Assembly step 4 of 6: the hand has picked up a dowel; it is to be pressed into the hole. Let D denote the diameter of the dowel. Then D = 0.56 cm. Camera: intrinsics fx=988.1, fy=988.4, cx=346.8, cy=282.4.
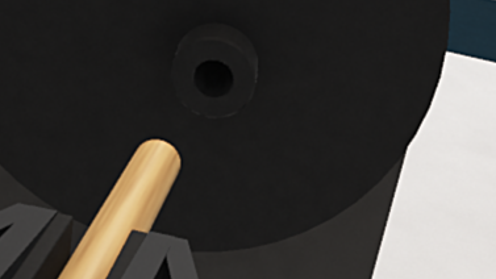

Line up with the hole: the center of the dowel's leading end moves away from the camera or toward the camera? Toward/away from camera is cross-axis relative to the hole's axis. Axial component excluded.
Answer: Away
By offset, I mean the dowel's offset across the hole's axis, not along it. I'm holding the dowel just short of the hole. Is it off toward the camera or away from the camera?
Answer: It's off toward the camera.
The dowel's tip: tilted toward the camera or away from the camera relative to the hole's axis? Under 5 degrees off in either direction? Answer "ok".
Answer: ok
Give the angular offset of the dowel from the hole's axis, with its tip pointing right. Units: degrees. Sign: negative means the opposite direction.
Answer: 5
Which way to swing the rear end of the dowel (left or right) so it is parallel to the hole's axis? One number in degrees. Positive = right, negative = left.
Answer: 5
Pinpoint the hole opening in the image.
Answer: (213, 79)
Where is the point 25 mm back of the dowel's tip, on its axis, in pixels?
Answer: (104, 257)
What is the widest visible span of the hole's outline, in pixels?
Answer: 40 px
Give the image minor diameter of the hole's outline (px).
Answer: 37 px
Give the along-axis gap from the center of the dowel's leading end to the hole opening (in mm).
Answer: 36.0 mm
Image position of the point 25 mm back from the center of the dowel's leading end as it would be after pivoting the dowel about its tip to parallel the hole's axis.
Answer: (127, 264)
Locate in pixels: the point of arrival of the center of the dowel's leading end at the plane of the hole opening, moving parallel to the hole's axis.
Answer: (188, 60)
